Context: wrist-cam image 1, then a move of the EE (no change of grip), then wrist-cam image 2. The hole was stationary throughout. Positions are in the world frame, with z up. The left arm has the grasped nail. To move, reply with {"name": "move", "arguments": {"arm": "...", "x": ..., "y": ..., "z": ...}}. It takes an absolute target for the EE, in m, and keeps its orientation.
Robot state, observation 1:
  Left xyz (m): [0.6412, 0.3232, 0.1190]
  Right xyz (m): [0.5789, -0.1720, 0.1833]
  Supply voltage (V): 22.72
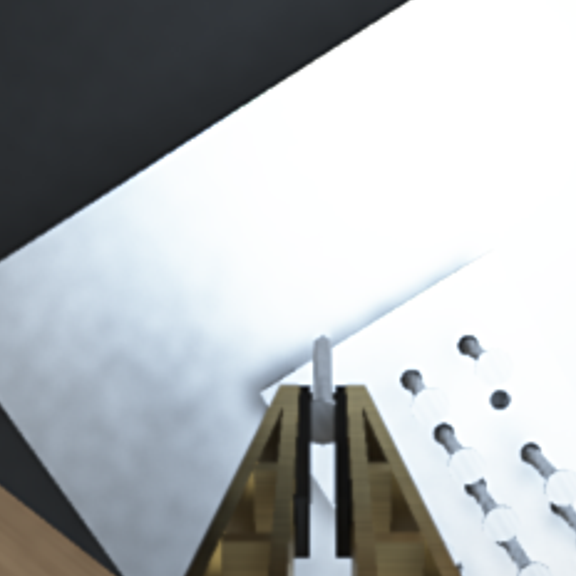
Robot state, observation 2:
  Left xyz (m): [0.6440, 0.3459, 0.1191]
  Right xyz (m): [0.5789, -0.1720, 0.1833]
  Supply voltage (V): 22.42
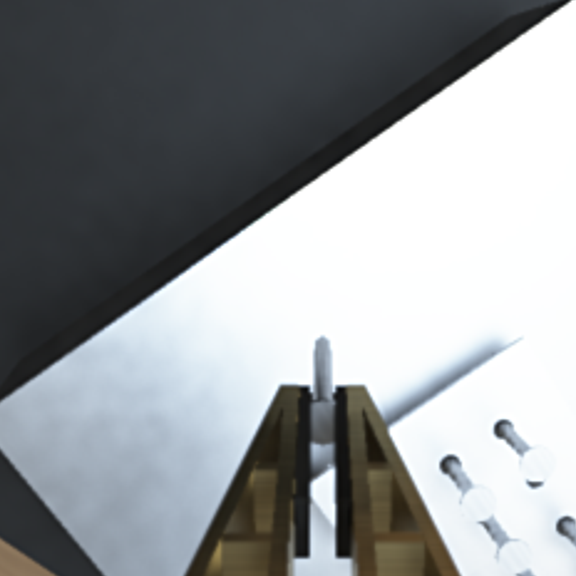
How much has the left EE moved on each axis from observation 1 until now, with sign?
[0.0028, 0.0227, 0.0001]
